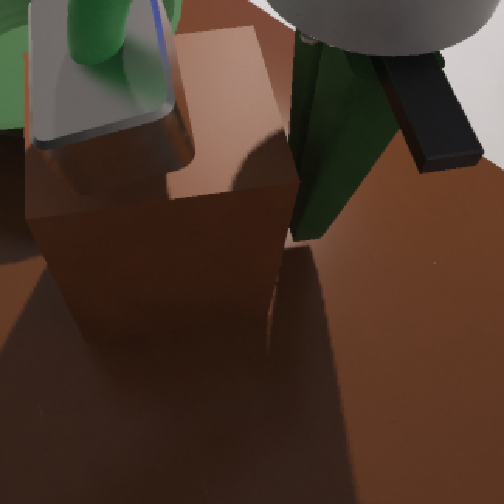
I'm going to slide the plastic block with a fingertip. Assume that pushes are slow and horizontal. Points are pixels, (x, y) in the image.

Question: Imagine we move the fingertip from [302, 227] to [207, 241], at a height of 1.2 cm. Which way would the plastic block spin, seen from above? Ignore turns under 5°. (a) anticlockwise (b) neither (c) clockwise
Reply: b
